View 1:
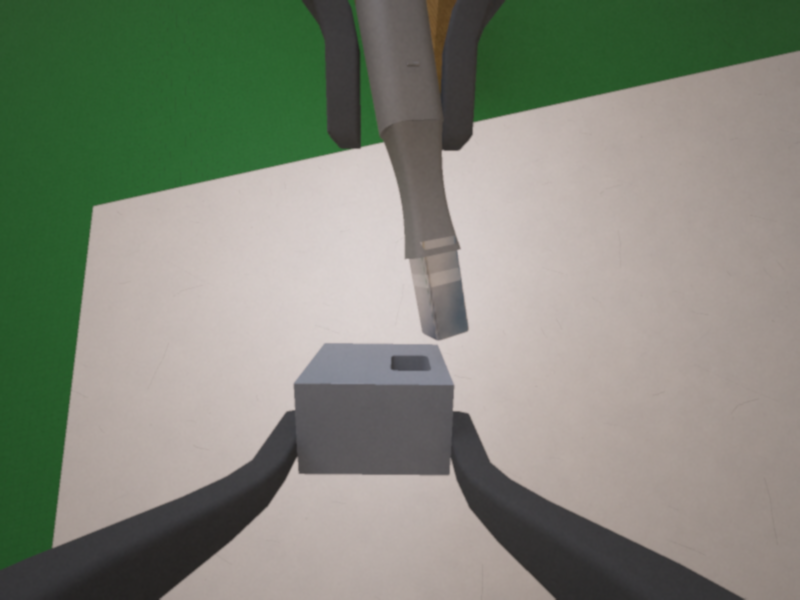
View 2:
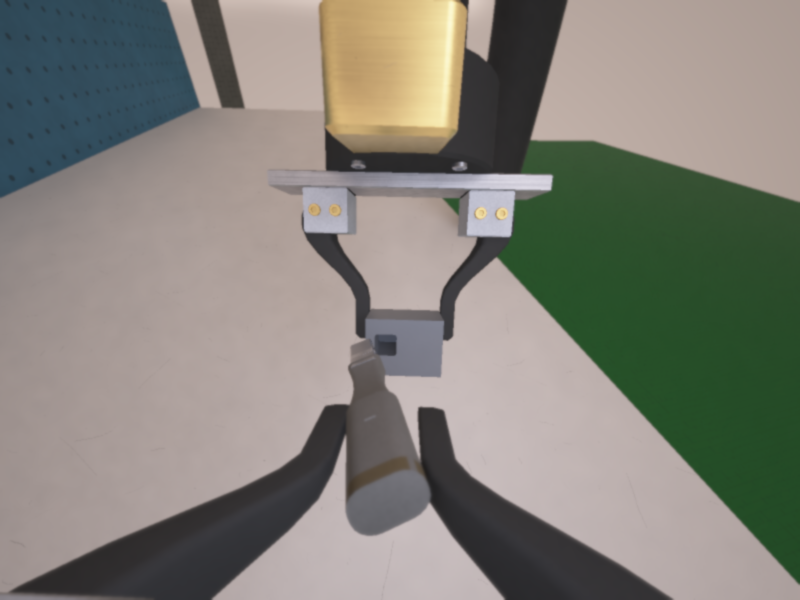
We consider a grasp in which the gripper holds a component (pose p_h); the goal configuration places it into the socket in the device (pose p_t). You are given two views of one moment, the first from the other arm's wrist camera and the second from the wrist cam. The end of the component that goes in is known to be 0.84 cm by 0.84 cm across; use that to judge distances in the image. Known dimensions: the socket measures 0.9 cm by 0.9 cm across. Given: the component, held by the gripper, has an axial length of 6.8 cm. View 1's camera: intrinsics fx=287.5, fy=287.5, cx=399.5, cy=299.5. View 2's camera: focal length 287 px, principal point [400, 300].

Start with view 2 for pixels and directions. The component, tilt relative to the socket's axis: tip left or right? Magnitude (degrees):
left, 11 degrees

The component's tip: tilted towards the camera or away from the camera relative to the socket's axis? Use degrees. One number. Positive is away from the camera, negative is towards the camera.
4

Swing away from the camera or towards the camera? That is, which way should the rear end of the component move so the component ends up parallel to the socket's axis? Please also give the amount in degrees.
away, 4 degrees

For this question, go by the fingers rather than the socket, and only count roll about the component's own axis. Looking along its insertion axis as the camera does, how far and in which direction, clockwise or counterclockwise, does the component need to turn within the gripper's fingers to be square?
It needs to turn 21° clockwise in the fingers.

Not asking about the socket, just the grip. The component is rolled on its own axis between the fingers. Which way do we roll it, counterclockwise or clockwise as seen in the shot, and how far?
Clockwise, 21°

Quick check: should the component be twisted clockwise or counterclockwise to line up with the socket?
clockwise

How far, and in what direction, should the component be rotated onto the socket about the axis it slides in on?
21 degrees clockwise
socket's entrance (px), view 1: [410, 362]
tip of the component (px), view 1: [445, 332]
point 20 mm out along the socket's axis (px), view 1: [412, 276]
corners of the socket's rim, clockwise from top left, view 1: [391, 355], [427, 355], [431, 371], [390, 370]
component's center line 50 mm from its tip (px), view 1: [405, 90]
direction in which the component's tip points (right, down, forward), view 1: [0.18, 0.97, 0.19]
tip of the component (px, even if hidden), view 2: [363, 351]
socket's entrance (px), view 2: [385, 345]
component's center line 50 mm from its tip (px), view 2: [377, 431]
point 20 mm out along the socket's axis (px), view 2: [381, 364]
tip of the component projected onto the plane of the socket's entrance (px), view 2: [366, 344]
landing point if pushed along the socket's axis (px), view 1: [443, 362]

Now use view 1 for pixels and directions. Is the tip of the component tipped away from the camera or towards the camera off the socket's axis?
away

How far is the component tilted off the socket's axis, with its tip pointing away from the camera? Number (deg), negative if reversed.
2
